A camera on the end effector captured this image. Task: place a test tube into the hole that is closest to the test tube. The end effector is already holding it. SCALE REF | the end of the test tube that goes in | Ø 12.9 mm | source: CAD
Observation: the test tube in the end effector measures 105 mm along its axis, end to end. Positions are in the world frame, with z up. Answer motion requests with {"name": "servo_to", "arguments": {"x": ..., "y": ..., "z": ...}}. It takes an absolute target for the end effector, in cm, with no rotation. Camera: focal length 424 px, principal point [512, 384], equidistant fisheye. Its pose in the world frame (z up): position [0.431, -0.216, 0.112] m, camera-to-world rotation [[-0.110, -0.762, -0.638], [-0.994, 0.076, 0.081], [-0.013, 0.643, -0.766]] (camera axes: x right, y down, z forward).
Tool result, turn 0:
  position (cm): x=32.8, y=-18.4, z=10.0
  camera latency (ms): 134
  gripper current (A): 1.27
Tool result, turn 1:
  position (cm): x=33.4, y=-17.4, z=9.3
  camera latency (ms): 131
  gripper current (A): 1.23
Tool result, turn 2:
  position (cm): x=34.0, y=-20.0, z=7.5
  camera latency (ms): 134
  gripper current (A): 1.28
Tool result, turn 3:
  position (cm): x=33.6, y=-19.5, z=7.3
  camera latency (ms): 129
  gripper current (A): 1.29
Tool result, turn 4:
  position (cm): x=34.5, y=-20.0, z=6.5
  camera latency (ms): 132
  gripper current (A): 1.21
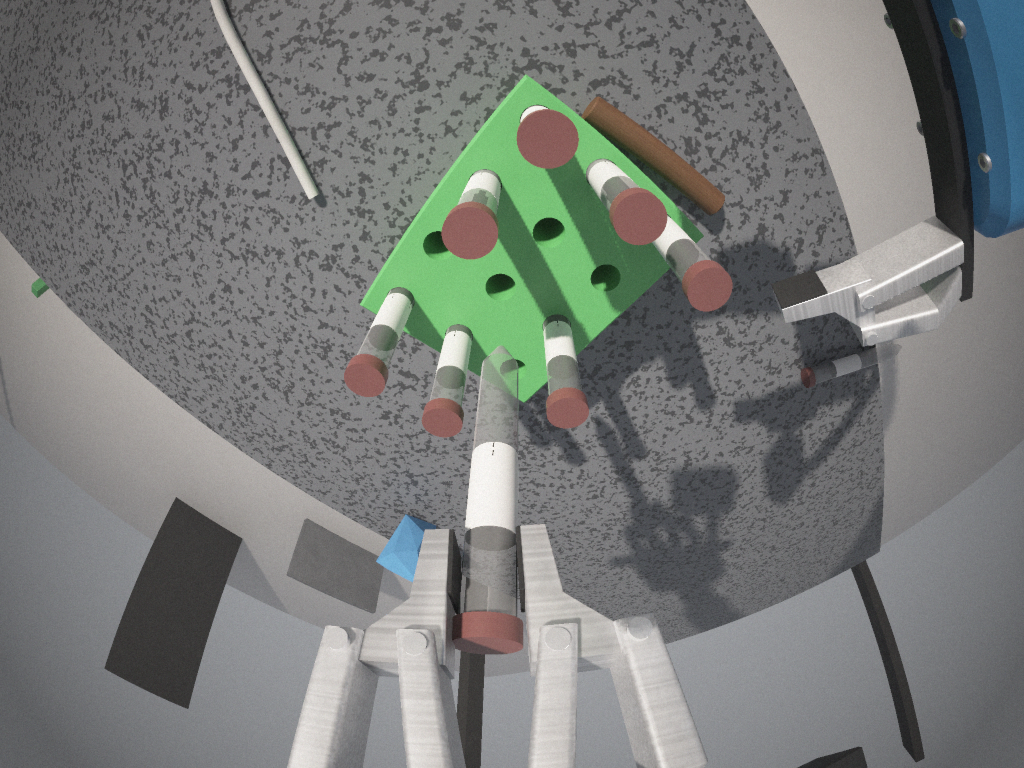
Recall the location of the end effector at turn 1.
x=33.4, y=-17.4, z=9.3

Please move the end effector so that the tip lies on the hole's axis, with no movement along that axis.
{"name": "servo_to", "arguments": {"x": 35.1, "y": -19.9, "z": 6.5}}

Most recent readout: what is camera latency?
132 ms
